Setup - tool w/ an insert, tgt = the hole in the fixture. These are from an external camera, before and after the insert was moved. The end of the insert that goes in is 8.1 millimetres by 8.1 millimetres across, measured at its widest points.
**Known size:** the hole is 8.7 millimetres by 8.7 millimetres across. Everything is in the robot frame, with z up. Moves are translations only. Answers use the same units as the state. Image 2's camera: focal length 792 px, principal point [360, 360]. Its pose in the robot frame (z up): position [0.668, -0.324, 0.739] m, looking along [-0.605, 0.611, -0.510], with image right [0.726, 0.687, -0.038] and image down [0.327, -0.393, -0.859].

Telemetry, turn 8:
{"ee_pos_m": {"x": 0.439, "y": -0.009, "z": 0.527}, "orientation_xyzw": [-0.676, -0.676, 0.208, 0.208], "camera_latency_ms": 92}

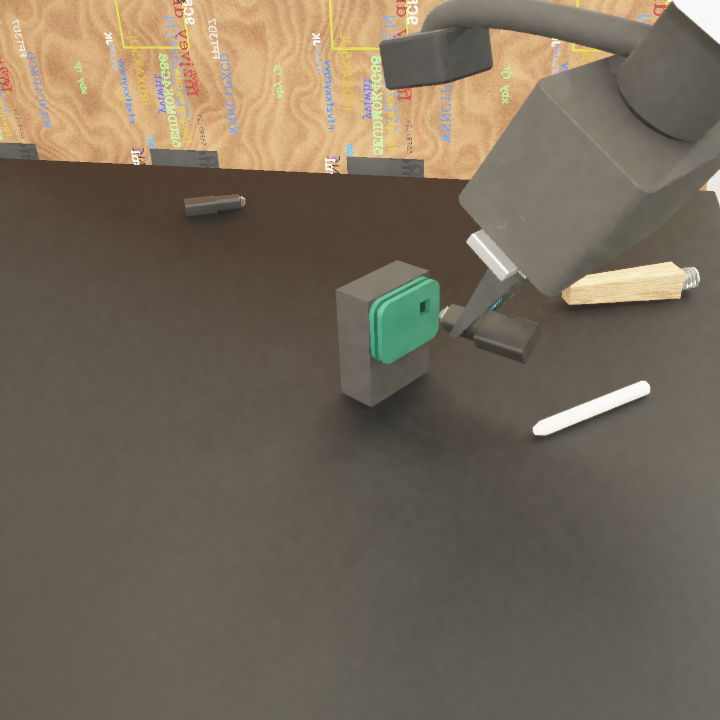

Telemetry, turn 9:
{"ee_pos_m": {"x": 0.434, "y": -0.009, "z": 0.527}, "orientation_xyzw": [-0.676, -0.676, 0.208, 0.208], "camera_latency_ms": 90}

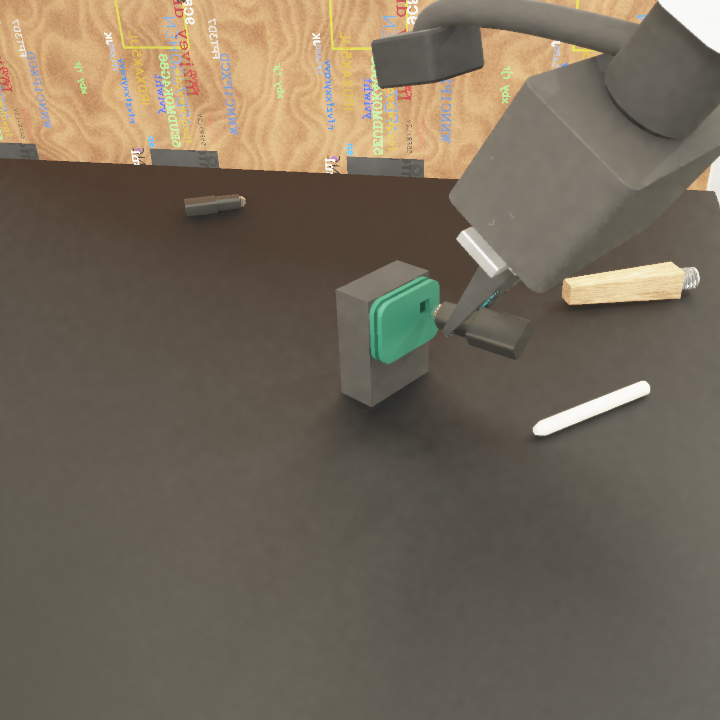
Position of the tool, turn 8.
{"x": 0.439, "y": -0.009, "z": 0.527}
